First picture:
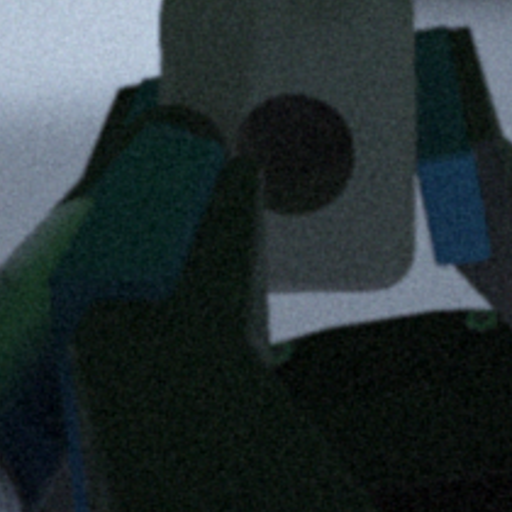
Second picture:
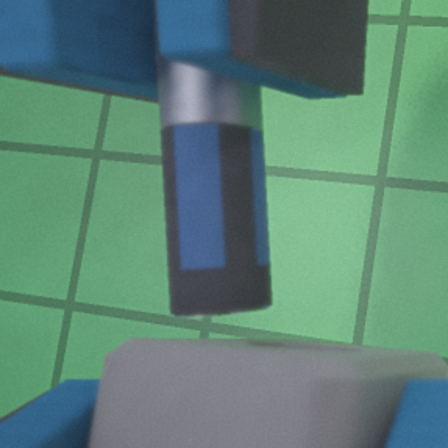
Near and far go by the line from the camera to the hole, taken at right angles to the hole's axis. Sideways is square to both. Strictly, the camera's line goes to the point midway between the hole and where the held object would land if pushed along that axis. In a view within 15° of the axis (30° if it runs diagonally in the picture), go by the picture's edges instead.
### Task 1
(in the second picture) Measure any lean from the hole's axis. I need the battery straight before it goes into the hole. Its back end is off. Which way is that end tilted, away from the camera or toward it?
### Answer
Toward the camera.
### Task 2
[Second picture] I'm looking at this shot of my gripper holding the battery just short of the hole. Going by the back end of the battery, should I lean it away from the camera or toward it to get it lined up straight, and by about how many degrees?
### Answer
Away from the camera, 5°
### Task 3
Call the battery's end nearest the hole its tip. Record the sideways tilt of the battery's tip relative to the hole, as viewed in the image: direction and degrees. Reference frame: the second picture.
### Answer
Right, 10°
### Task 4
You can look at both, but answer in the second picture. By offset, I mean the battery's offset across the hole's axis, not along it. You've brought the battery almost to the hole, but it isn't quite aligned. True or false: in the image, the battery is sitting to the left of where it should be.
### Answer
True
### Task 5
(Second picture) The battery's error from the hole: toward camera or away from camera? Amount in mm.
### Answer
Away from camera, 6 mm.
